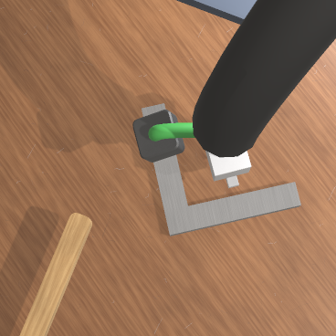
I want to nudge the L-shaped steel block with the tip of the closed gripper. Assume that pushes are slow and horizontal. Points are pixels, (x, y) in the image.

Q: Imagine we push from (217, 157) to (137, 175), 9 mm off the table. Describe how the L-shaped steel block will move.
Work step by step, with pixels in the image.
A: In the image, it goes mostly left.
The center of mass is at (201, 185).
The push's line passes above the center of mass.
Pushing left, above the center of mass, turns it counterclockwise.
Answer: It slides, and turns counterclockwise by about 15° (seen from above).
